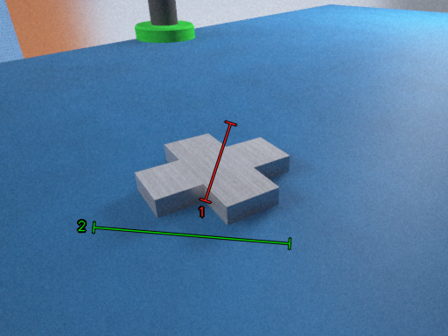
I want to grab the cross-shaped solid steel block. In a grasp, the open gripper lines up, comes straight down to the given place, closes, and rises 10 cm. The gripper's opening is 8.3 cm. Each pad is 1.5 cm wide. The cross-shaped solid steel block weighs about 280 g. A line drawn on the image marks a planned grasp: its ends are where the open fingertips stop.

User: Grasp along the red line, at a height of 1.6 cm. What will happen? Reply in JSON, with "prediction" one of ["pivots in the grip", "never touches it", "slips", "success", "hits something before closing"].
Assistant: {"prediction": "never touches it"}
